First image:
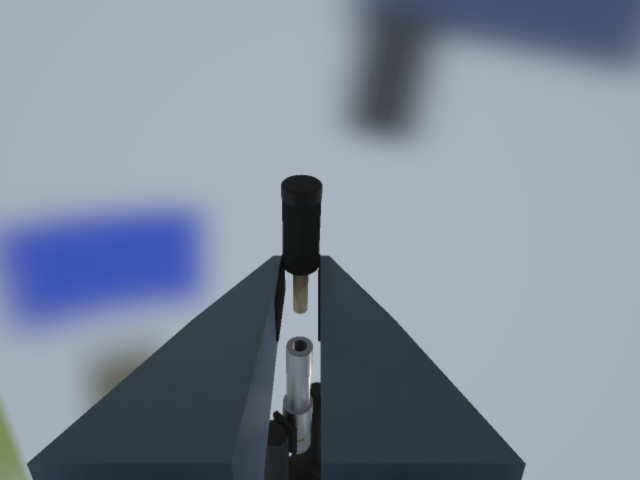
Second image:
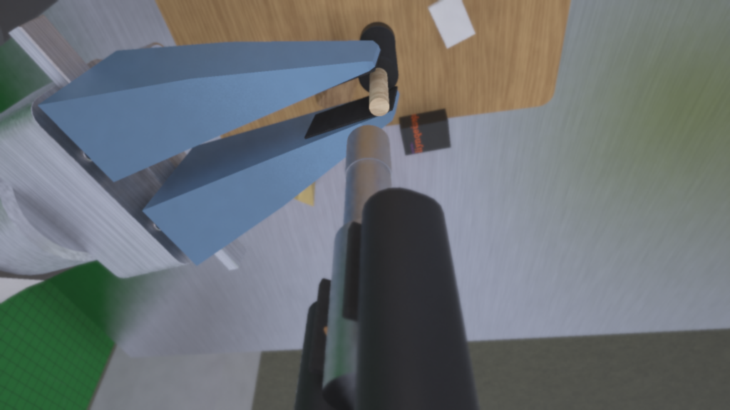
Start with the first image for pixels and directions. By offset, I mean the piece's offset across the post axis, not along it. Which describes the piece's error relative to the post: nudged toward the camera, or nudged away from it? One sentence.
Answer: It's nudged toward the camera.
